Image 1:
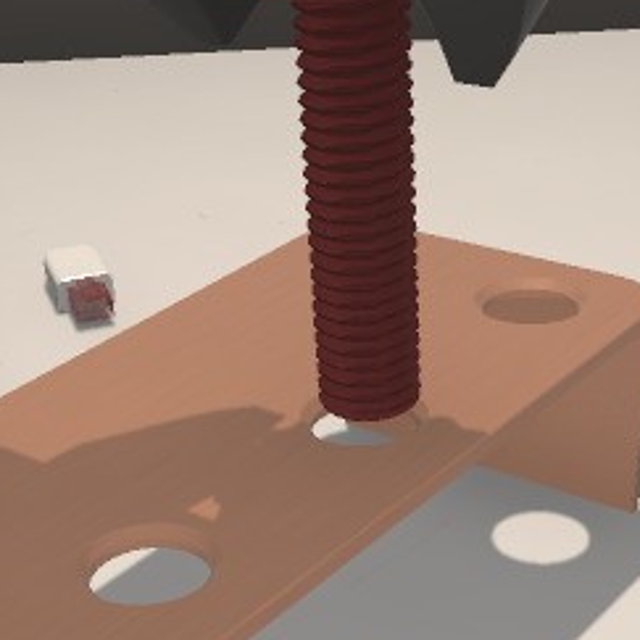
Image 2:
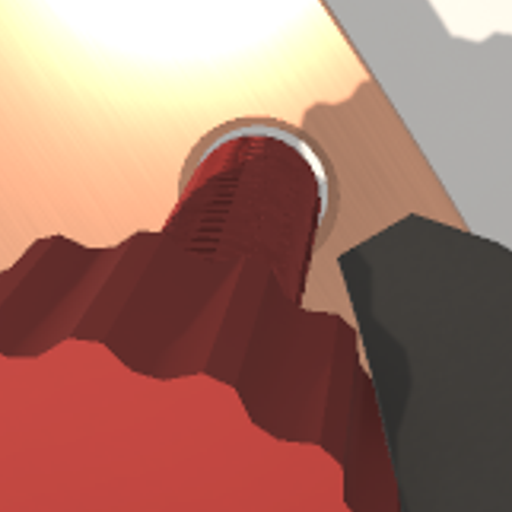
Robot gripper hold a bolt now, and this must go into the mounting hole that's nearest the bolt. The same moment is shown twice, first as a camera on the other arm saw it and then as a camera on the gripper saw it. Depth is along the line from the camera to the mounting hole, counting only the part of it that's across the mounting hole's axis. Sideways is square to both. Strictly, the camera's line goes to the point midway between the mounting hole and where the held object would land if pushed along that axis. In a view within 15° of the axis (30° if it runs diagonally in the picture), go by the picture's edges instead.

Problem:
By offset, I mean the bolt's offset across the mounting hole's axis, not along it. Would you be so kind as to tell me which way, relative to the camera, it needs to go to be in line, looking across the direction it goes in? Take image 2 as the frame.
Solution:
Away from the camera

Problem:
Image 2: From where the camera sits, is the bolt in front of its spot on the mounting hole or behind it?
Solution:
in front

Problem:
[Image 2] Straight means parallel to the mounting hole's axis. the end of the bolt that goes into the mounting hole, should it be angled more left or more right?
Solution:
right
